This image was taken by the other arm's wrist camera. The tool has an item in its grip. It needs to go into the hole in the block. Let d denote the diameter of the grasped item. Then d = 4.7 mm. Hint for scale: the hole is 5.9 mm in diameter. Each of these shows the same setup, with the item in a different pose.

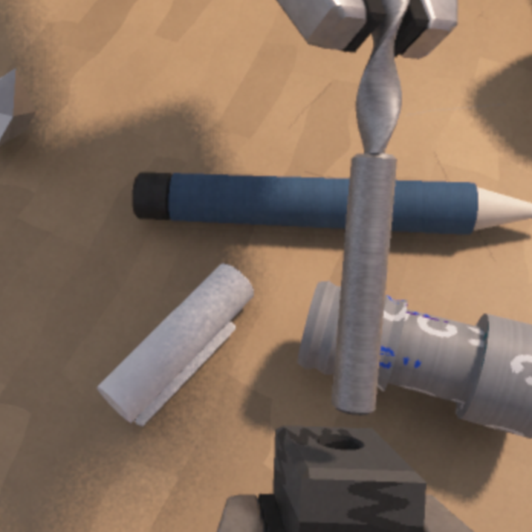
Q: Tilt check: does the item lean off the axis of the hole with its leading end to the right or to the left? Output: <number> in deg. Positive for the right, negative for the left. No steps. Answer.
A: -2.1

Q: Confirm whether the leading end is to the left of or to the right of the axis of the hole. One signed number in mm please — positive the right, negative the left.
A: +1.3
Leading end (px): [352, 409]
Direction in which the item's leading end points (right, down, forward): [-0.04, 0.99, 0.11]
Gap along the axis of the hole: 6.6 mm

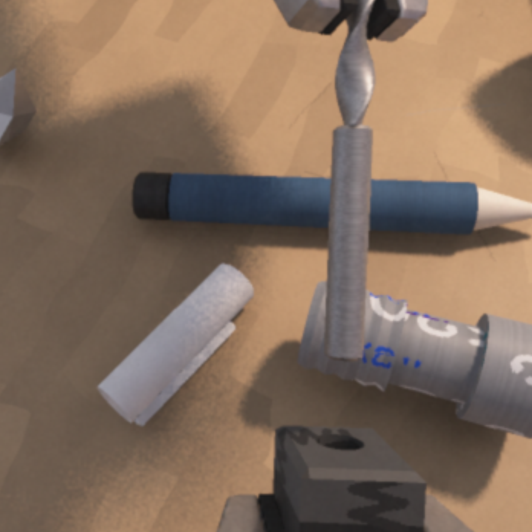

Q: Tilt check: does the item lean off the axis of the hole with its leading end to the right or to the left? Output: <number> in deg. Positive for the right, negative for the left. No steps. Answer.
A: 0.0

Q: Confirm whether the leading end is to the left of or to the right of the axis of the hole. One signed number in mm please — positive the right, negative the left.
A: 0.0
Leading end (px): [343, 358]
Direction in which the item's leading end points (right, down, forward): [-0.02, 1.00, 0.07]
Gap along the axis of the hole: 10.7 mm

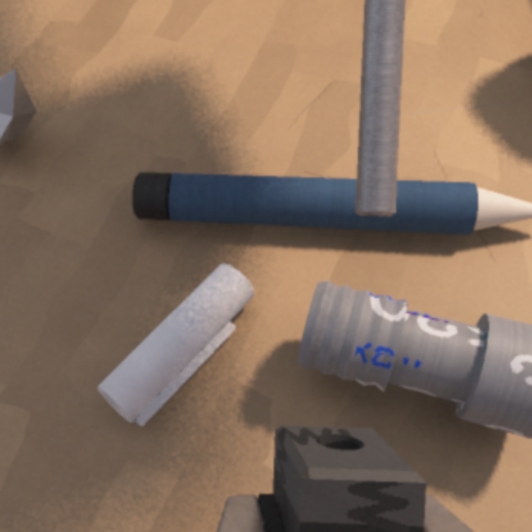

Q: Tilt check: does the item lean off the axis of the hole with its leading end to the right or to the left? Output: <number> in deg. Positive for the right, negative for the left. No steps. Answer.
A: 0.0

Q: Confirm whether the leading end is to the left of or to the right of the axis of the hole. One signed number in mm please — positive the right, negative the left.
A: +3.0
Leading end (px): [375, 215]
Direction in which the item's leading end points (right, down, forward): [-0.02, 1.00, 0.07]
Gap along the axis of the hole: 28.6 mm

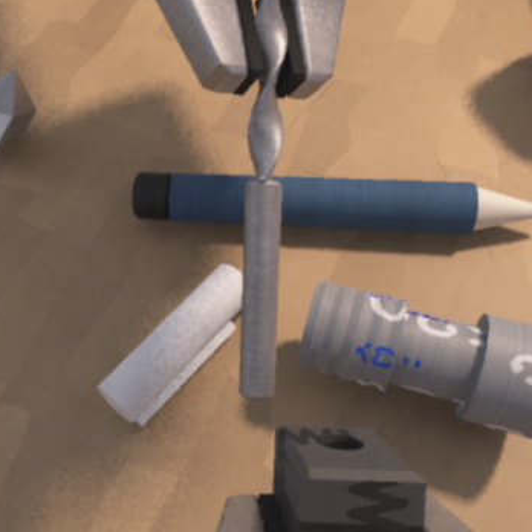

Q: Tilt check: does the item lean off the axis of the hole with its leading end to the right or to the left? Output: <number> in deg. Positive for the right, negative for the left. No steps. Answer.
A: -0.2

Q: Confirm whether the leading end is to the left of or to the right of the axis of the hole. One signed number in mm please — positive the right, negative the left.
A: -10.7
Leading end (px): [256, 396]
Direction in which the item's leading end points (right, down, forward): [-0.02, 1.00, 0.08]
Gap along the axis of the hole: 4.2 mm

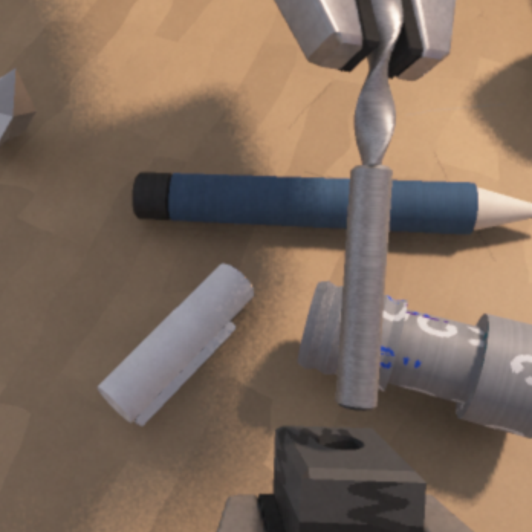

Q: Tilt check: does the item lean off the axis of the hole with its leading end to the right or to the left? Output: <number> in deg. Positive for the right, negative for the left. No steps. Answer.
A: -1.2

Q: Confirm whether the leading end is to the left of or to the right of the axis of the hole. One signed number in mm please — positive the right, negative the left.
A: +1.7
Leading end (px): [355, 406]
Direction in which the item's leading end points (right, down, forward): [-0.05, 1.00, 0.03]
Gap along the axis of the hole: 5.8 mm

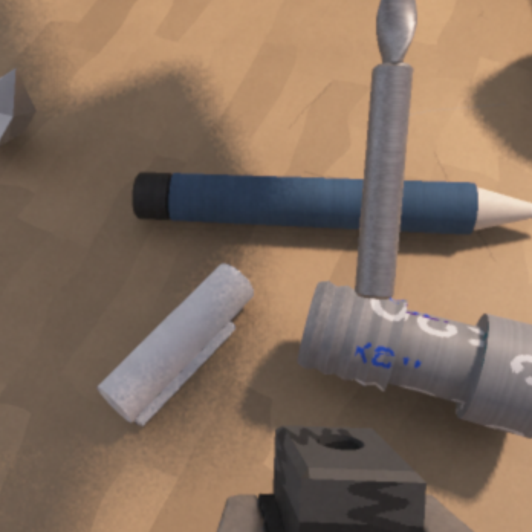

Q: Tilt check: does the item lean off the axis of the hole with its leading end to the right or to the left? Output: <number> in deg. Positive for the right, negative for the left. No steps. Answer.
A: -1.9

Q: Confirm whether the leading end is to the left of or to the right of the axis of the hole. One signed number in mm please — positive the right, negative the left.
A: +3.3
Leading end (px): [373, 296]
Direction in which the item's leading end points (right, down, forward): [-0.04, 0.99, 0.12]
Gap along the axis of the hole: 18.3 mm

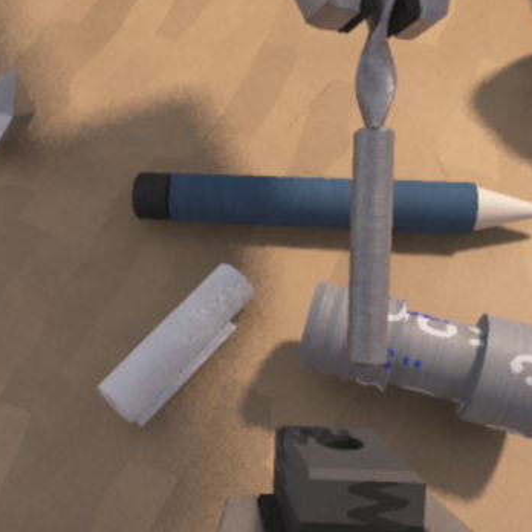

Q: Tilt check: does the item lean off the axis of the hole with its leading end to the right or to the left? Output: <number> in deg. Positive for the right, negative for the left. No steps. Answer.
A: +0.6

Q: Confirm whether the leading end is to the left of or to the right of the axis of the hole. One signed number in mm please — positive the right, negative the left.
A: +2.7
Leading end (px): [366, 363]
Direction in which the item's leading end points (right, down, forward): [0.00, 1.00, 0.09]
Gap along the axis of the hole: 10.4 mm

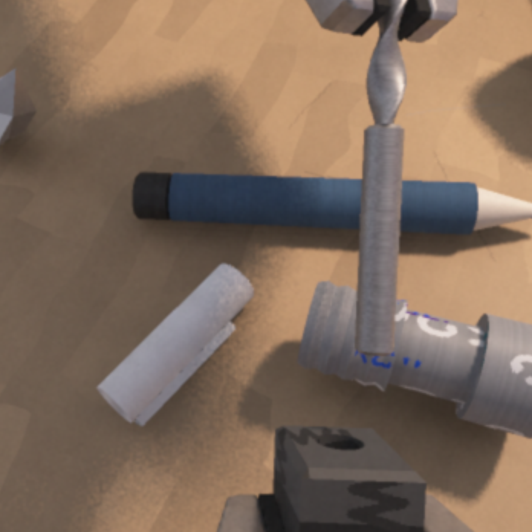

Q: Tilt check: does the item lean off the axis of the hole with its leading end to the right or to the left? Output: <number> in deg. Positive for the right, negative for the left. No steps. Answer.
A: 0.0

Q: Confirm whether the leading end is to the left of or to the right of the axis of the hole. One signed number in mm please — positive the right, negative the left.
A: +3.6
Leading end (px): [373, 352]
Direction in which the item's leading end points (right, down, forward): [-0.02, 1.00, 0.07]
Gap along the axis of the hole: 11.1 mm
